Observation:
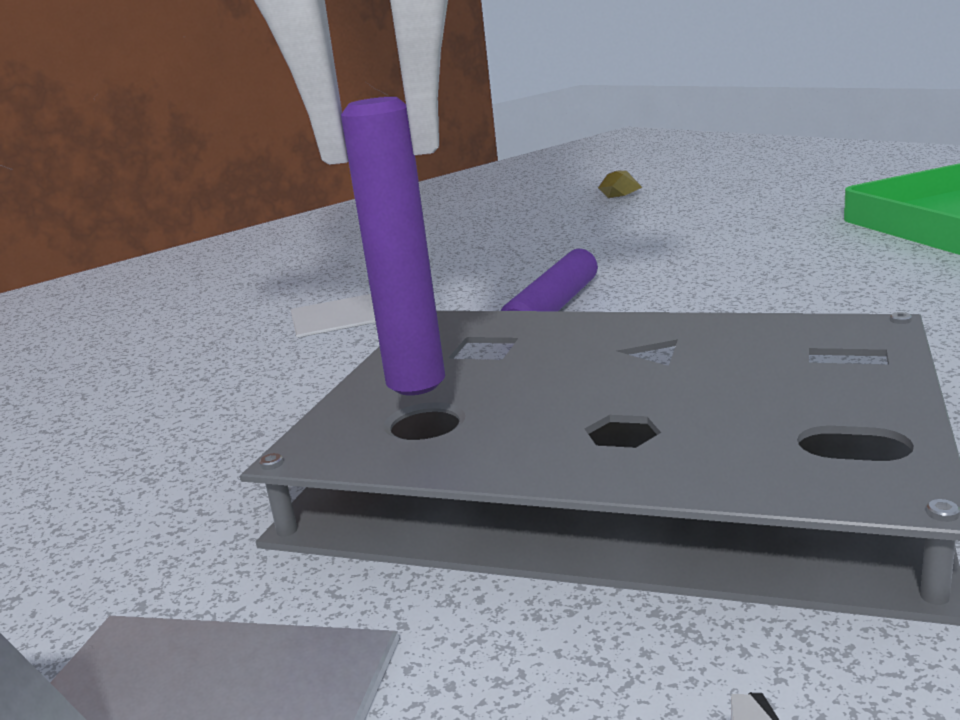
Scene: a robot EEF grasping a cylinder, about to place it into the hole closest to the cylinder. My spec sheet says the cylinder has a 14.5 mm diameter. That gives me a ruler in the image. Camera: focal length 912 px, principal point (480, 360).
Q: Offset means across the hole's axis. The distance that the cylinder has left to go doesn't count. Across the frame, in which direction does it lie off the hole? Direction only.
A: left
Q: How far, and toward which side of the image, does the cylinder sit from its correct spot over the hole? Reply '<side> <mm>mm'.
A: left 1mm
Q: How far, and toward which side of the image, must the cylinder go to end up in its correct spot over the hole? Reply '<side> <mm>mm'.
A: right 1mm
